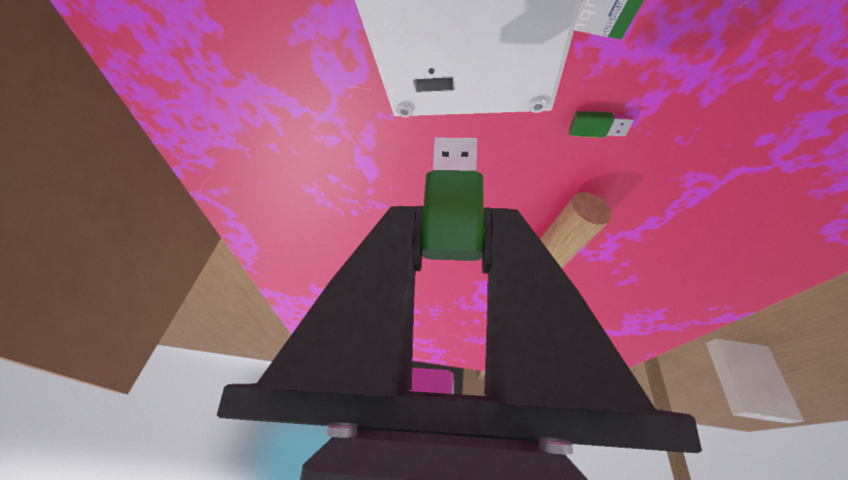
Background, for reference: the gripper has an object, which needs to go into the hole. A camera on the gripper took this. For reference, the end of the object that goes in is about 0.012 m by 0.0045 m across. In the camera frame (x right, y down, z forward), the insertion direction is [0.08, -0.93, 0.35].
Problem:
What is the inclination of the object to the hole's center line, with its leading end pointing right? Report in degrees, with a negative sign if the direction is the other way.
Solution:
-1
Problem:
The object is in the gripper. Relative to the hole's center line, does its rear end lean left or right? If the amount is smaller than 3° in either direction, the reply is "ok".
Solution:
ok
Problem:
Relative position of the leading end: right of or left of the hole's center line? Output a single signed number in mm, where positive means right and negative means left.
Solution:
8.0
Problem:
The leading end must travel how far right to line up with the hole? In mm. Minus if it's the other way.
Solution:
-8.0
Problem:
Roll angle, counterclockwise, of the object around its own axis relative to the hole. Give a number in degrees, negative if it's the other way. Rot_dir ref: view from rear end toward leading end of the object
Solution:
-5
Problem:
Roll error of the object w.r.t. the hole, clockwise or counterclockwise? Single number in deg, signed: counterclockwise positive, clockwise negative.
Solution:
-5
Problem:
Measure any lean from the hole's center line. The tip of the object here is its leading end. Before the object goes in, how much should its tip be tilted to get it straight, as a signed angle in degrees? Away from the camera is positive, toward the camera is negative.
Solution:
-2°
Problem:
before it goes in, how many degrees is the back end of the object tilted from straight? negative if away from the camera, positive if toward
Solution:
+2°
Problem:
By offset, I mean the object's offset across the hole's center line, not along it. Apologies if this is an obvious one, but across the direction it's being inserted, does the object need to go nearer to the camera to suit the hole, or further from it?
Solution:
further
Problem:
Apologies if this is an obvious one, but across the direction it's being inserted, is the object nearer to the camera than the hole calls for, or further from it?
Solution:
nearer
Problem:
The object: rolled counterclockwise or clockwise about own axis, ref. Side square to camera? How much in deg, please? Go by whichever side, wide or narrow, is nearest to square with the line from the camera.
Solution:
0°
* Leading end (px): x=455, y=142
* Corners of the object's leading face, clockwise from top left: x=434, y=137, x=477, y=137, x=475, y=147, x=434, y=147
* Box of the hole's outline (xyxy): [412, 77, 454, 91]
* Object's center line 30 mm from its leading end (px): x=452, y=239
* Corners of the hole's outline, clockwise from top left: x=412, y=79, x=452, y=77, x=454, y=90, x=415, y=91
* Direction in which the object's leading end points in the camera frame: [0.06, -0.92, 0.38]
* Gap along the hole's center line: 24.7 mm
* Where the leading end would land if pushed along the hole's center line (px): x=459, y=76
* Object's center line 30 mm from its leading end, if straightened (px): x=449, y=240
